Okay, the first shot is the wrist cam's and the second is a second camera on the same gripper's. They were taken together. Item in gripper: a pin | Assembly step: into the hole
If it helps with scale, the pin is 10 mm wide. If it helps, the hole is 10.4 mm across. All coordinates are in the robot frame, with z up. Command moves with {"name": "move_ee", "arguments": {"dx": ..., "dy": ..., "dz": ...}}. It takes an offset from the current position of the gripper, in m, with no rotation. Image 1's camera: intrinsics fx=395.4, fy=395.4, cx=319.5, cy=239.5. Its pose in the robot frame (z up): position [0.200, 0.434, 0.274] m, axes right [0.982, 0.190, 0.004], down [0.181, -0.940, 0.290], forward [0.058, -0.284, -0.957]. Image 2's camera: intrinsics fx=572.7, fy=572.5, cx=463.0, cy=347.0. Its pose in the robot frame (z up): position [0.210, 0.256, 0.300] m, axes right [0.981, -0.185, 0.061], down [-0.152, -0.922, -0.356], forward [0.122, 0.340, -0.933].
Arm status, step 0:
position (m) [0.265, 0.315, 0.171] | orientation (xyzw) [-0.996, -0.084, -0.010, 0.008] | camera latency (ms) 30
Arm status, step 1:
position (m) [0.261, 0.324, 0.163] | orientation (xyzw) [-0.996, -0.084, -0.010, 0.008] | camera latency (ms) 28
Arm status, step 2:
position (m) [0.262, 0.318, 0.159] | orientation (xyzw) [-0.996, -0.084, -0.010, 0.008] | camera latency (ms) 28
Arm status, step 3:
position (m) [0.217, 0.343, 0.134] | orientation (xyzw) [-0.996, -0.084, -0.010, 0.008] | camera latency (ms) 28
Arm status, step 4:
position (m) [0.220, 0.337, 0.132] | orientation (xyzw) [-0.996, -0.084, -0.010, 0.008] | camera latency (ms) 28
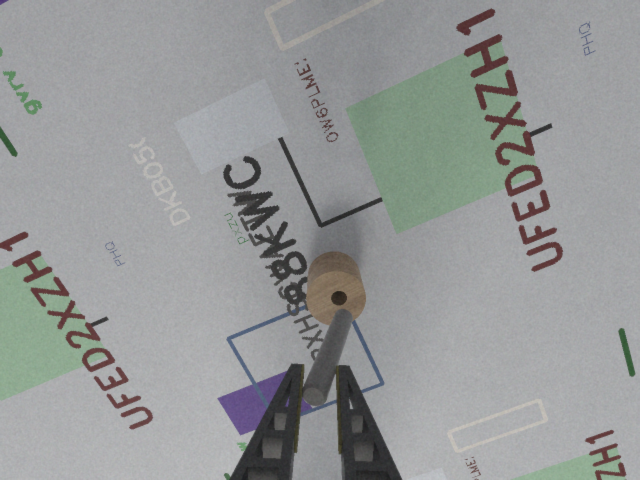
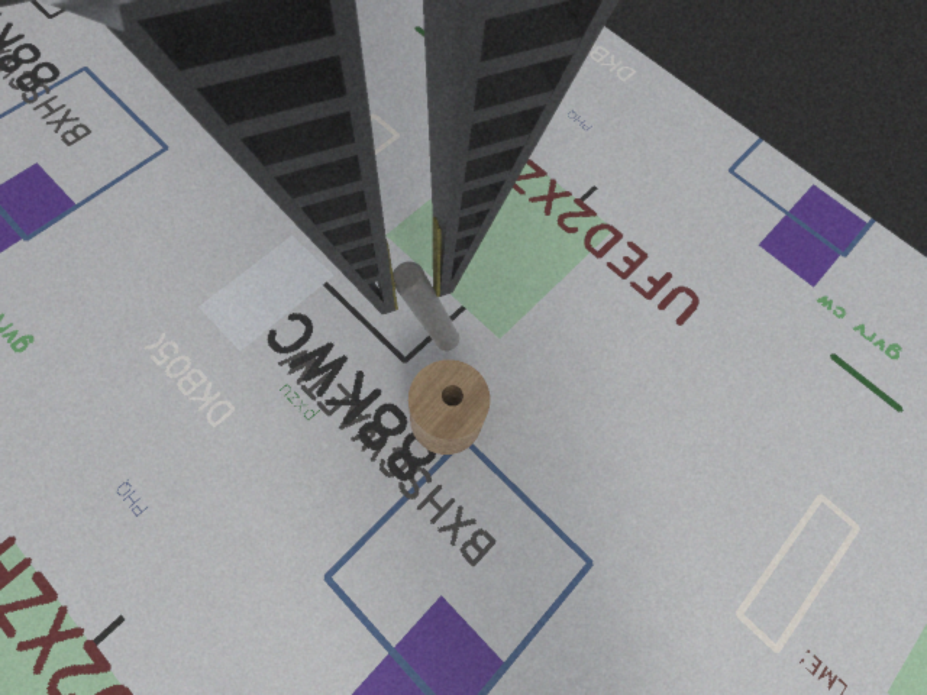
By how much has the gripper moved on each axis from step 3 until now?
[0.003, -0.006, -0.002]
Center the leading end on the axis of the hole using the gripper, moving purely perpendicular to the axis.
{"name": "move_ee", "arguments": {"dx": 0.002, "dy": -0.011, "dz": 0.000}}
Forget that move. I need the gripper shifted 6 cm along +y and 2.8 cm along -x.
{"name": "move_ee", "arguments": {"dx": -0.028, "dy": 0.060, "dz": 0.000}}
